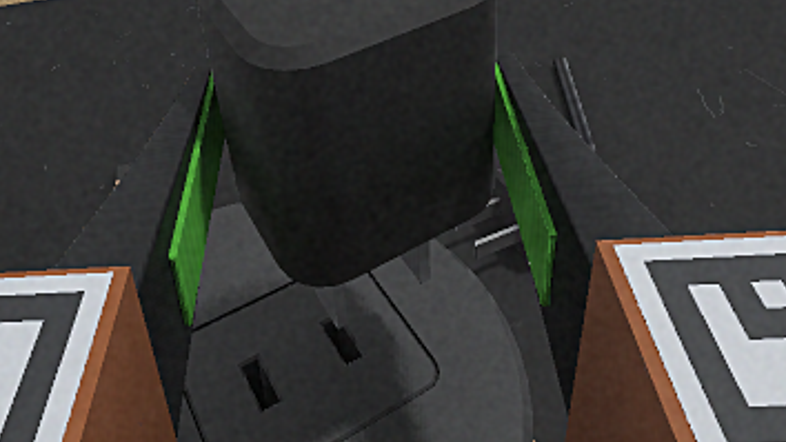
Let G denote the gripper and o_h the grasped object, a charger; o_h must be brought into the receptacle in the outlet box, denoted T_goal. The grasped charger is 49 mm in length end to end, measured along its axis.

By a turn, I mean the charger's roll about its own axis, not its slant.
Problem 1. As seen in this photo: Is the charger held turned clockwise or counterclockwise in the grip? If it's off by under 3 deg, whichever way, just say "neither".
Counterclockwise
